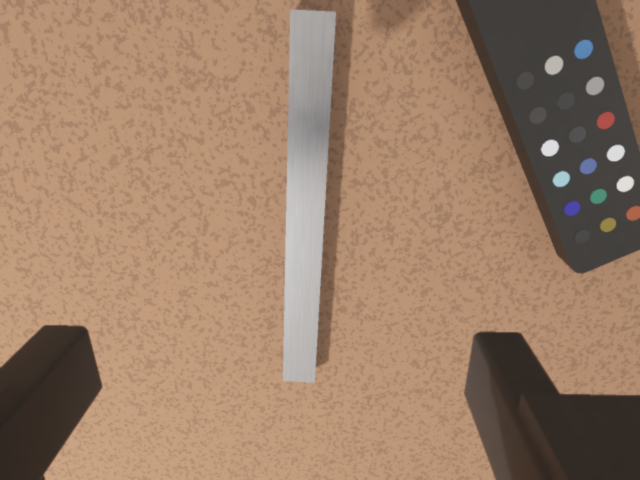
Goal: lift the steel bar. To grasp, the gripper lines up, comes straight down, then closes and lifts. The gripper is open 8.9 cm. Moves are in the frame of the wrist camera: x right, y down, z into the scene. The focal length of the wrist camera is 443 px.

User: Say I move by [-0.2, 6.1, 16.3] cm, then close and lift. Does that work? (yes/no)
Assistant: no
